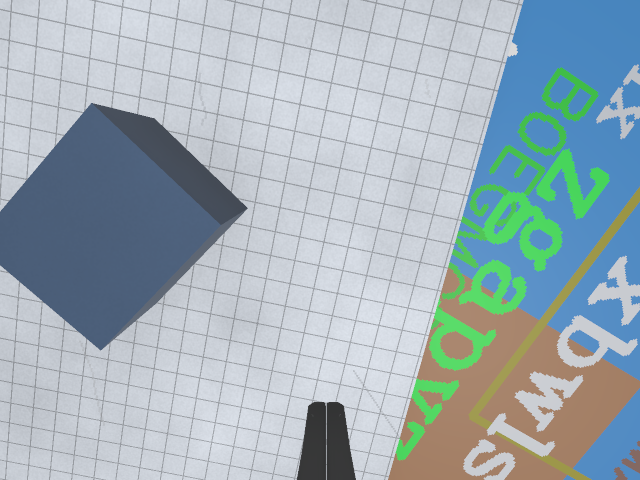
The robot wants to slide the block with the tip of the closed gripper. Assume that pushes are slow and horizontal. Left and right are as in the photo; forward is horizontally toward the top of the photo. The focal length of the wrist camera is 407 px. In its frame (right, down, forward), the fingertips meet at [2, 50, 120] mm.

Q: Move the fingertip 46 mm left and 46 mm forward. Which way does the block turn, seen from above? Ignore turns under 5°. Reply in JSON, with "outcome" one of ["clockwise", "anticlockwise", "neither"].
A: {"outcome": "neither"}
